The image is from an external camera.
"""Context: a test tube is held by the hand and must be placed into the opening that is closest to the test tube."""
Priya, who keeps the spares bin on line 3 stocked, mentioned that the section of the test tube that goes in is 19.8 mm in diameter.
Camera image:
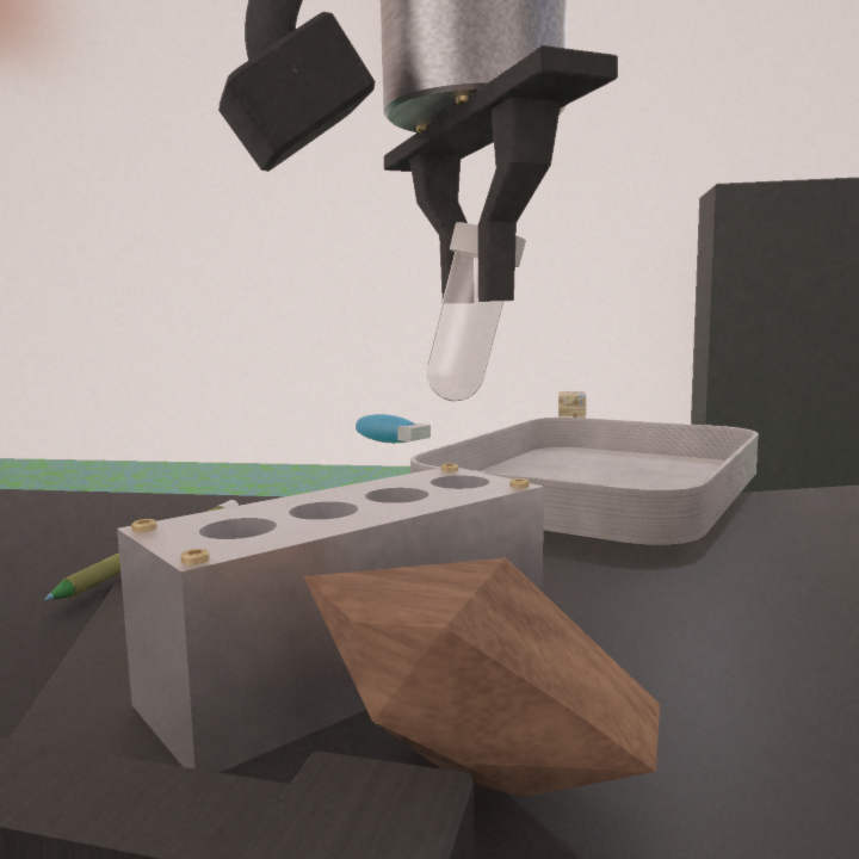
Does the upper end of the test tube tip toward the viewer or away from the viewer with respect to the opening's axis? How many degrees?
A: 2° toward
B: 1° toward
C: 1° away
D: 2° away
A
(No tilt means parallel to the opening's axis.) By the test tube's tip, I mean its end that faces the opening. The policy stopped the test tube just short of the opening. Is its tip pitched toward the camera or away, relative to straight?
Its tip is pitched away from the camera.
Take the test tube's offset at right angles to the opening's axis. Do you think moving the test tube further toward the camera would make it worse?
No
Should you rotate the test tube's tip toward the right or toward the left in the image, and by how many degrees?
Toward the right, 15°
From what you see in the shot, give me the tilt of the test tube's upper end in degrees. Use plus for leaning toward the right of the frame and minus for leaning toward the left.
15°
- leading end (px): (448, 399)
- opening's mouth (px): (459, 481)
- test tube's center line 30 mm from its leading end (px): (470, 313)
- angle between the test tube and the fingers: 15°
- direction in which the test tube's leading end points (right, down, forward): [-0.24, 0.95, 0.19]
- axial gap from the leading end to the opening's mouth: 27 mm
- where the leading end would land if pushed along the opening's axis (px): (449, 478)
